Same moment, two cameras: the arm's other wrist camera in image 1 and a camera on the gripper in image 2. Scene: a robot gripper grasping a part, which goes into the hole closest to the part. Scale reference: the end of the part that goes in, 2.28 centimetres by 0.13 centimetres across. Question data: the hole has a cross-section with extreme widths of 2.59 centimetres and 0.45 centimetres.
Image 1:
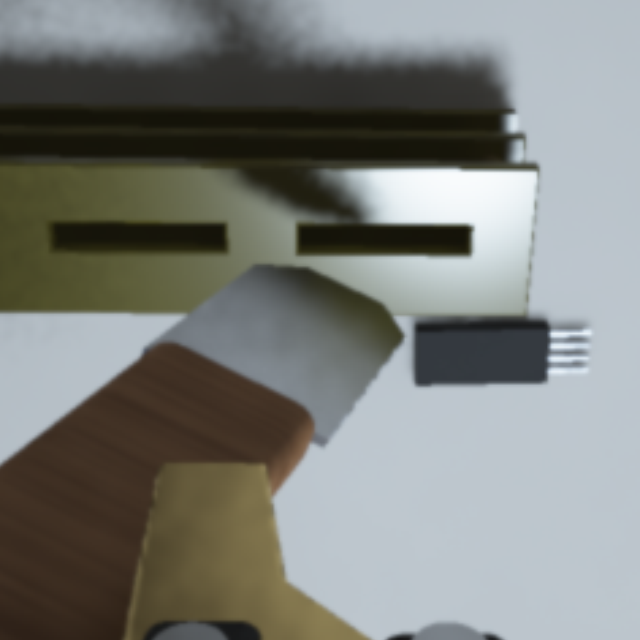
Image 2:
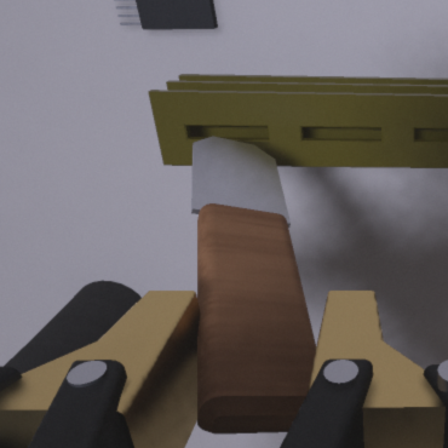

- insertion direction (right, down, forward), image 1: [-0.03, -0.47, 0.88]
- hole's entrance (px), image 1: (384, 239)
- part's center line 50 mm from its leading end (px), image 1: (211, 420)
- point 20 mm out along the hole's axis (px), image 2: (207, 152)
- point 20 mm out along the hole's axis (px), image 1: (389, 297)

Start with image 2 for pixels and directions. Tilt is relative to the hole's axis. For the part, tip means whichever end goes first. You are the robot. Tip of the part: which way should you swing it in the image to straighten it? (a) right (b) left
a

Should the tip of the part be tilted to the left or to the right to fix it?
The tip should be tilted to the right.
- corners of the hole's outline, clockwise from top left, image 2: (185, 125), (267, 126), (268, 140), (187, 139)

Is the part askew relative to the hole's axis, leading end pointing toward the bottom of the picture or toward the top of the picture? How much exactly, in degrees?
up, 8 degrees
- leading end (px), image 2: (233, 141)
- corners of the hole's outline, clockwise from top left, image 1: (298, 225), (471, 226), (469, 254), (298, 252)

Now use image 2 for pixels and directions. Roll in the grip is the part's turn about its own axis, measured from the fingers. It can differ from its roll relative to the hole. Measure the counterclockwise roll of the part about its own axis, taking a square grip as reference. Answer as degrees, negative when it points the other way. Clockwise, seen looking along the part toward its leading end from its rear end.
-21
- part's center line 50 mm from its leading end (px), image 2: (244, 233)
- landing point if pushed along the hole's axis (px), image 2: (245, 128)
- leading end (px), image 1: (345, 287)

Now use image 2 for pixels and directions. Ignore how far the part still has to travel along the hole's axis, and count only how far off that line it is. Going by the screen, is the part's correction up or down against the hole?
The correction is down on the screen.
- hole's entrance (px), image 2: (227, 133)
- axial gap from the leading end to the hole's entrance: 13.6 mm
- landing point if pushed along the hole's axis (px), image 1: (344, 248)

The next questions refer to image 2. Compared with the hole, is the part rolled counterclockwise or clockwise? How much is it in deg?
clockwise, 20 degrees

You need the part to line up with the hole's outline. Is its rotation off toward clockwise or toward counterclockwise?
It's off toward clockwise.

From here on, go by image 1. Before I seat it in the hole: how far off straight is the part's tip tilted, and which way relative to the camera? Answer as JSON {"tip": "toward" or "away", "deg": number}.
{"tip": "away", "deg": 9}

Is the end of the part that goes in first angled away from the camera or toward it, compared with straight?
away

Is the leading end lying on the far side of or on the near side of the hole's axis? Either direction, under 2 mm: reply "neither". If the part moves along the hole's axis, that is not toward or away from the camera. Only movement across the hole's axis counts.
neither
